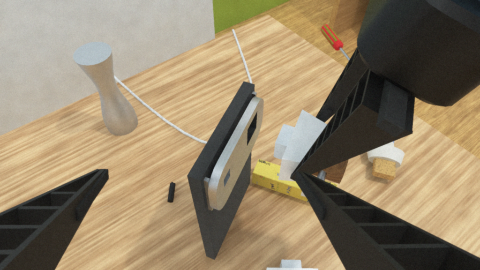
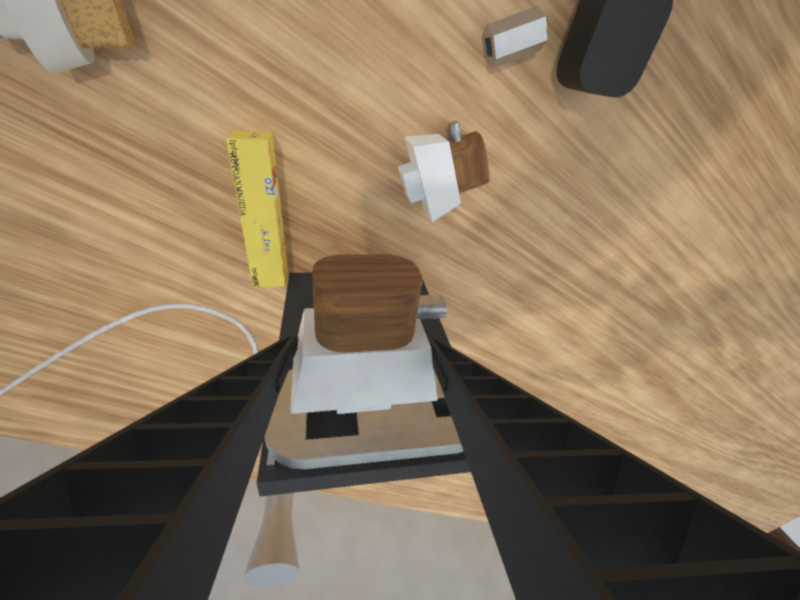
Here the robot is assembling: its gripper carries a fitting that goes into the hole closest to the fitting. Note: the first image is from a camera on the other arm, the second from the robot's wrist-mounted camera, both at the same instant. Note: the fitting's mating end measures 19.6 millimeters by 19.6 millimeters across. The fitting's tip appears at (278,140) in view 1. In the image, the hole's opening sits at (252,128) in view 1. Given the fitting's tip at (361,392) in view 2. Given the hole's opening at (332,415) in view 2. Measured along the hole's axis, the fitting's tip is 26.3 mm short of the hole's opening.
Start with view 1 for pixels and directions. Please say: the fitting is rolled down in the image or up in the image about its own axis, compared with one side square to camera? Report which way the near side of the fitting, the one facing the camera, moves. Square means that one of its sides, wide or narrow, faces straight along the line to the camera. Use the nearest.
Up

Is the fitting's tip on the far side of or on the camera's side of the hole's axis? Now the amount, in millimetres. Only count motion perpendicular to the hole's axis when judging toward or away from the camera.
Camera's side, 15 mm

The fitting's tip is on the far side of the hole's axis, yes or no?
No

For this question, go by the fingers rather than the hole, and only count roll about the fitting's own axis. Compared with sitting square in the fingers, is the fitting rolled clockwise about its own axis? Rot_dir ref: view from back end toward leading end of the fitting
No
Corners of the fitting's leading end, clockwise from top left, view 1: (283,124), (281,138), (273,156), (275,142)
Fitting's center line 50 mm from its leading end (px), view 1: (341,161)
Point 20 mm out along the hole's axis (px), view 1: (274,135)
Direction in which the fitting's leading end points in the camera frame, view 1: [-0.92, -0.31, 0.24]
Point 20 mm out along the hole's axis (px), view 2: (331,384)
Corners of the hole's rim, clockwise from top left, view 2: (307,398), (355,394), (359,435), (305,439)
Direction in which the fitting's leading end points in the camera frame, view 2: [-0.10, 0.83, 0.55]
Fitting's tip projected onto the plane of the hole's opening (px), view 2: (359,434)
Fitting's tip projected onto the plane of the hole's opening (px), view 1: (247,130)
